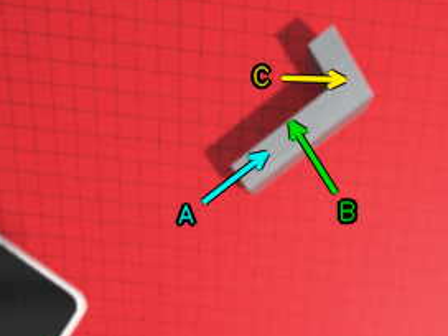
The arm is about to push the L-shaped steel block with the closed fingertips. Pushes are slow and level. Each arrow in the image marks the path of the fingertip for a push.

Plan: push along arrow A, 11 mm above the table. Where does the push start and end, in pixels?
From (204, 201) to (264, 154)

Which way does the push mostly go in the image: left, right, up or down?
right

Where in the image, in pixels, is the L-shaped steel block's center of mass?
(307, 121)

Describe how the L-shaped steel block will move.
It slides along with almost no turn.
